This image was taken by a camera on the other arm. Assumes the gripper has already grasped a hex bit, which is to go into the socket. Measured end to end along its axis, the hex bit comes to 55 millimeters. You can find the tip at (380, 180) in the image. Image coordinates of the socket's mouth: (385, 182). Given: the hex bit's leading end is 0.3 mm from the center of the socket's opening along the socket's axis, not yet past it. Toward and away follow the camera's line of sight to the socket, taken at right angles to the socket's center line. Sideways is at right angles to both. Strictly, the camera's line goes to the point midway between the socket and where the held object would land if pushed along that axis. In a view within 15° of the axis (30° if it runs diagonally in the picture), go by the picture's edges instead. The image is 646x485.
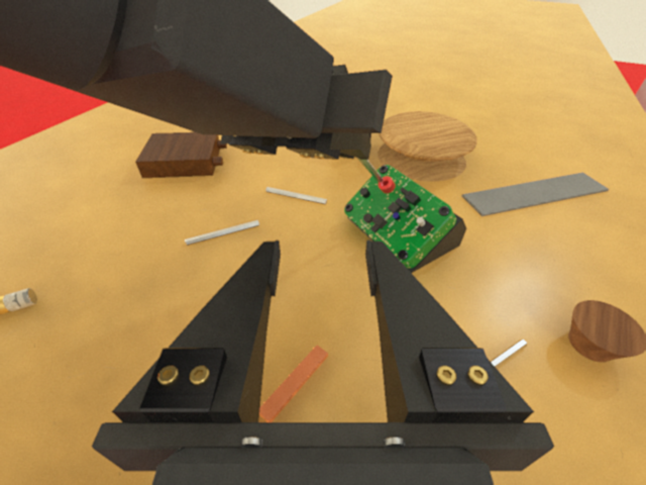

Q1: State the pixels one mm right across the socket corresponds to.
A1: 1.4

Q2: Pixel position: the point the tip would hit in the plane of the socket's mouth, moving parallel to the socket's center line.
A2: (380, 180)

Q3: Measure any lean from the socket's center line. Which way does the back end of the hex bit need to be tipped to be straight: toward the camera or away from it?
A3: The back end needs to be tipped away from the camera.

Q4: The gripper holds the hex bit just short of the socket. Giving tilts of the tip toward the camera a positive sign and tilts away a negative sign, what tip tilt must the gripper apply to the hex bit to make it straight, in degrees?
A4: +5°

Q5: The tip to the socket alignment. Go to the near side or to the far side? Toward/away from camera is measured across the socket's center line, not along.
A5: Near side

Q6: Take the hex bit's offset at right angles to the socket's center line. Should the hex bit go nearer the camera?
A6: Yes

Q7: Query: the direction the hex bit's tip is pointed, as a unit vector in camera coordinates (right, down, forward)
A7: [0.49, 0.26, 0.83]

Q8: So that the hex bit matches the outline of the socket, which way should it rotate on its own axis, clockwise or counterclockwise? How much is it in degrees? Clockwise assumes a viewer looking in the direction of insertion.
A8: Unclear from this view: somewhere between 17° clockwise and 29° counterclockwise. A closer look or another angle would help.

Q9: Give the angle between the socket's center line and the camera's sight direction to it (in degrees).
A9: 37

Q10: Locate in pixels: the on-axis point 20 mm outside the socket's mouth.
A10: (374, 168)

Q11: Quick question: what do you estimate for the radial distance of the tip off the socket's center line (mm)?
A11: 4.4
